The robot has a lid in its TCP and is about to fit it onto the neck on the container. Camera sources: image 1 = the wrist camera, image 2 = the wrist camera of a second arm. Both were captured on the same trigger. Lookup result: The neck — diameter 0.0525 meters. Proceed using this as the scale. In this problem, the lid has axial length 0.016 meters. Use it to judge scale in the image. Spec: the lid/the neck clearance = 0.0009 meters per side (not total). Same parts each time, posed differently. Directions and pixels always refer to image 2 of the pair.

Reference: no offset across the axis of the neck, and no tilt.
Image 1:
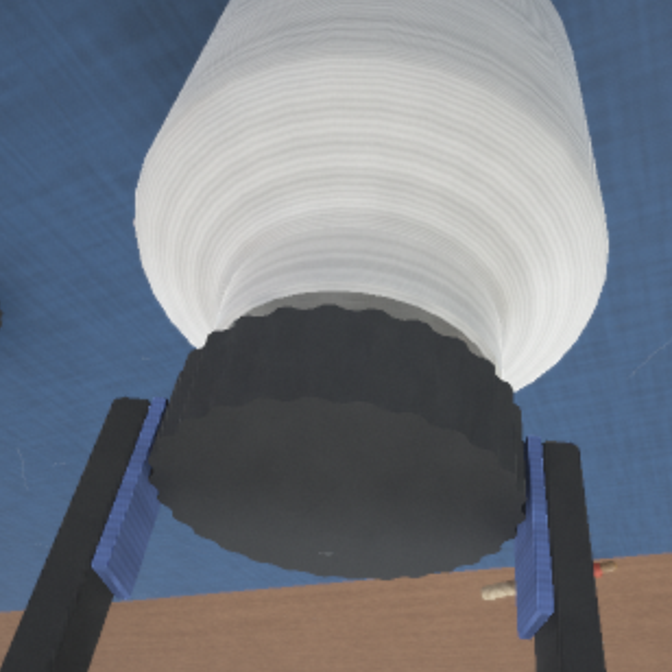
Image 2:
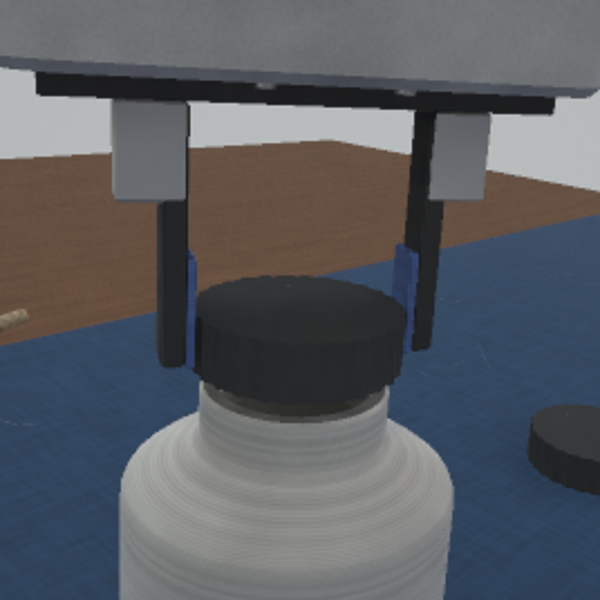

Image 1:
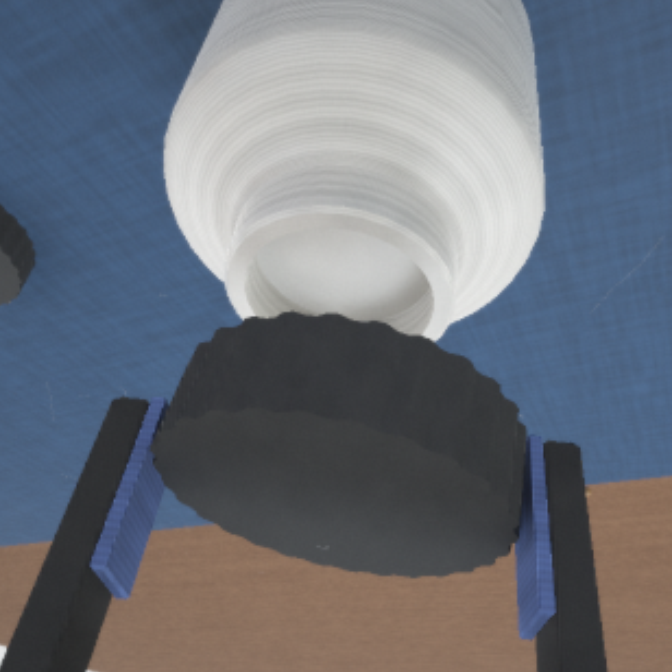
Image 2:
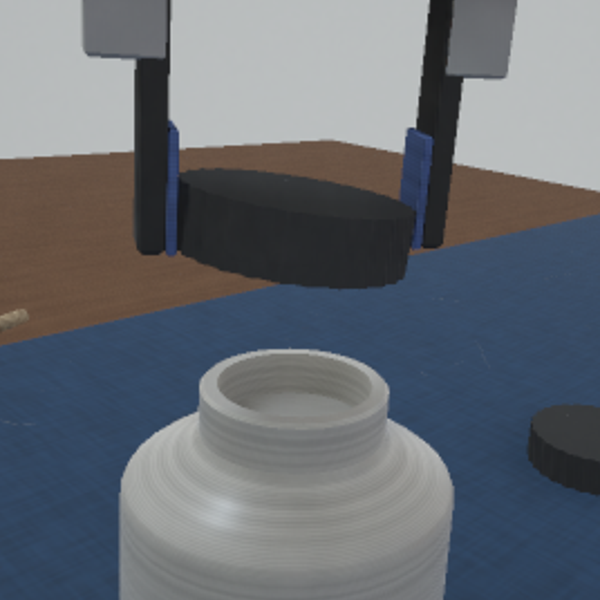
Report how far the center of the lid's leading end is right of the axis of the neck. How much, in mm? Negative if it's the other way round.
-3

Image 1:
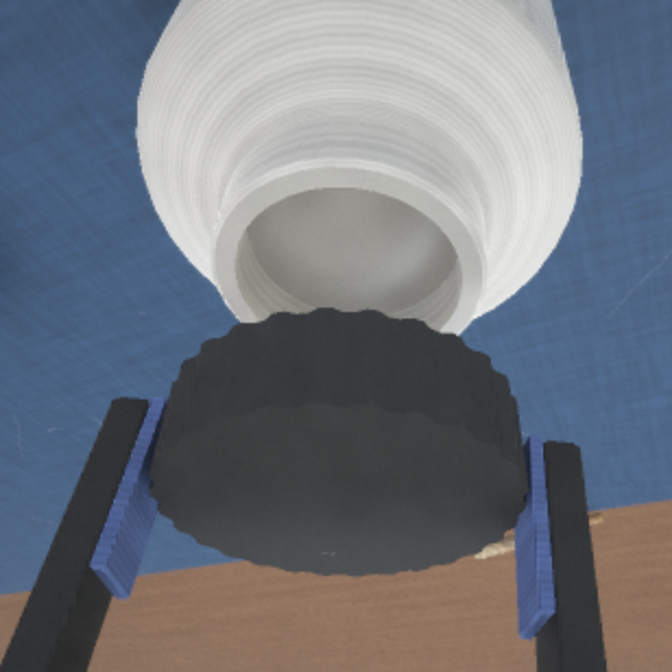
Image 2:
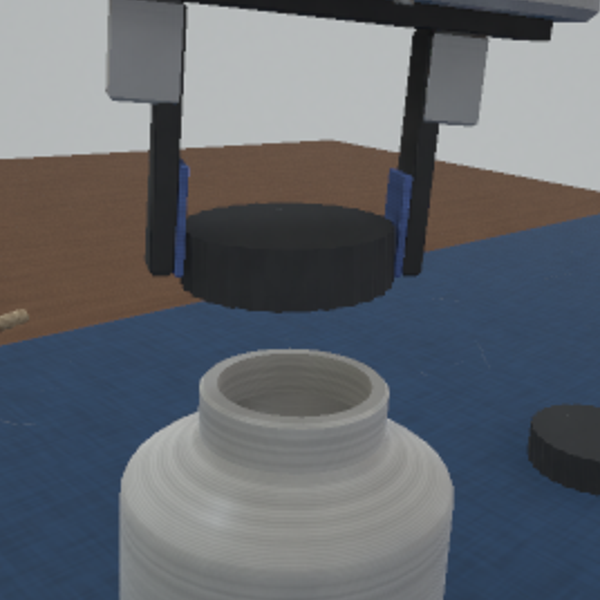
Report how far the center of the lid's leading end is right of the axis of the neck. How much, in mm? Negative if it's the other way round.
-3

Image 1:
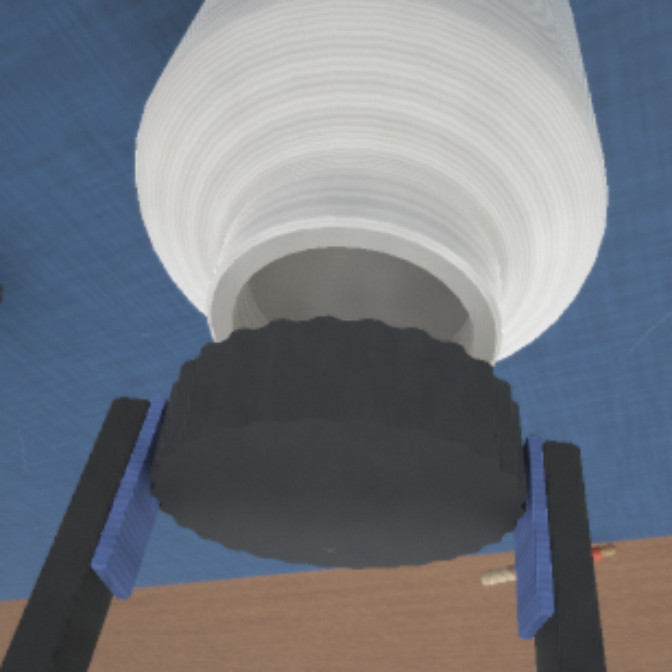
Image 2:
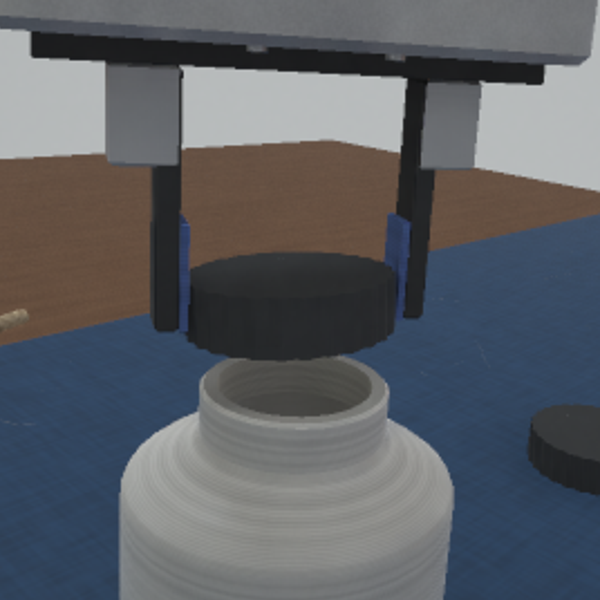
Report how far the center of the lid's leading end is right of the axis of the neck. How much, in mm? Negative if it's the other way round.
-2

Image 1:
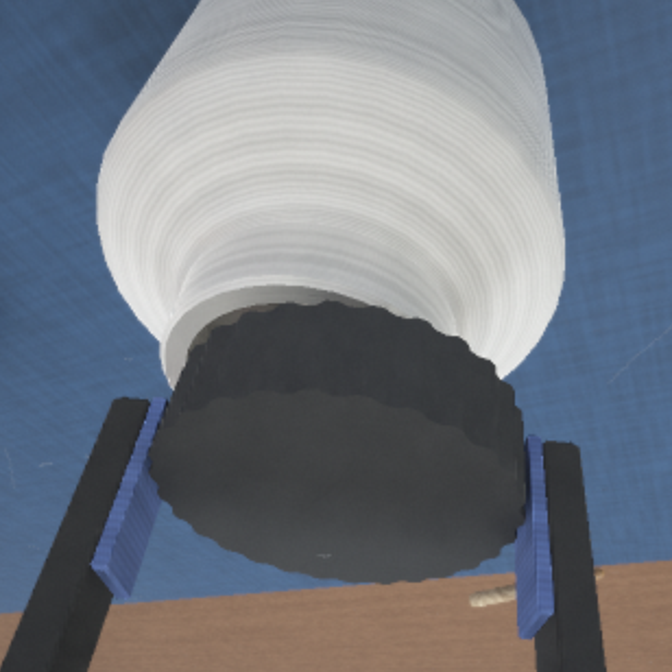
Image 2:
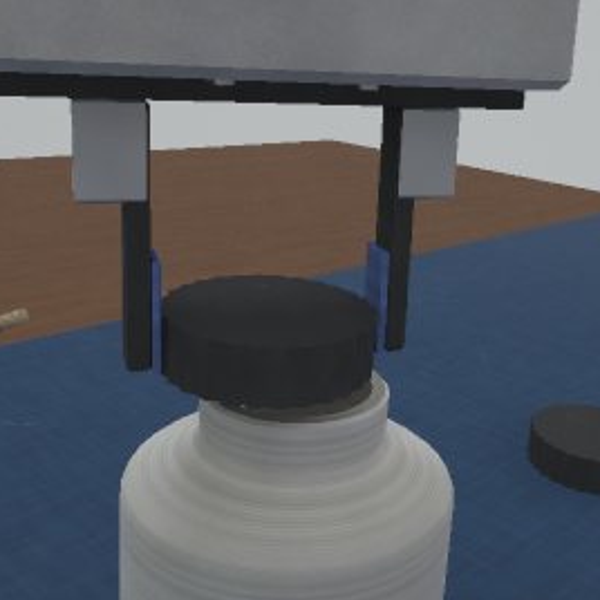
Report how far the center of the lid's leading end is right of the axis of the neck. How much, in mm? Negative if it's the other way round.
-8

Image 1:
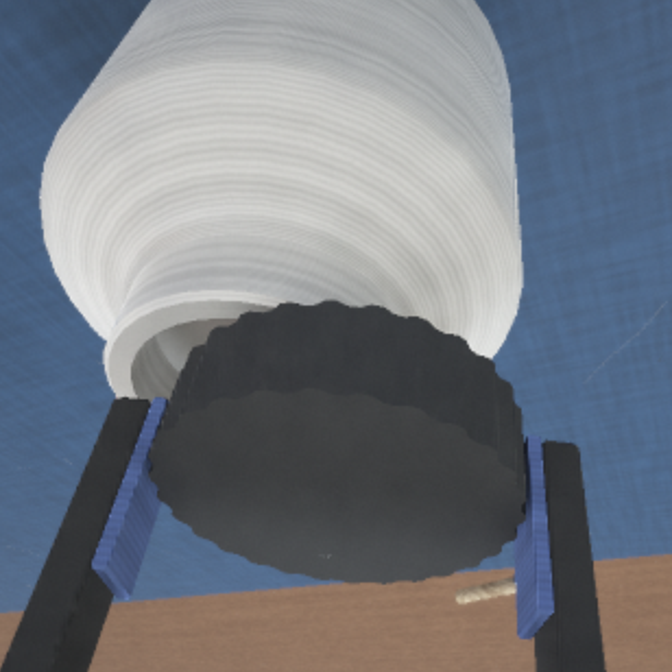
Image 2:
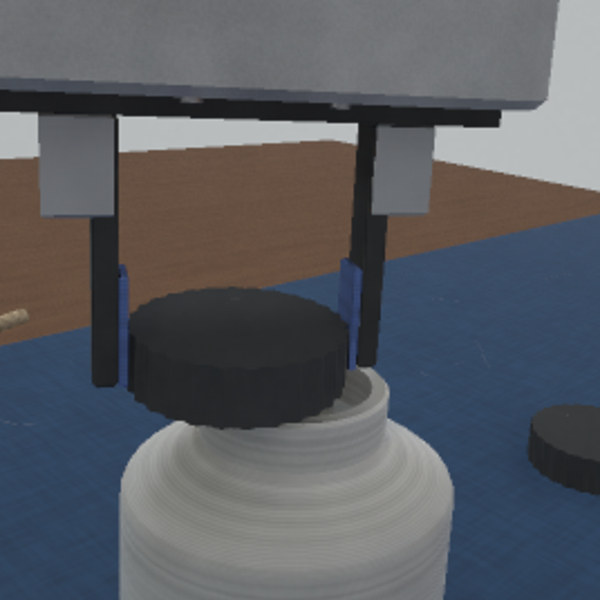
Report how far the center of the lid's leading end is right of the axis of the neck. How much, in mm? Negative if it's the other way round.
-16
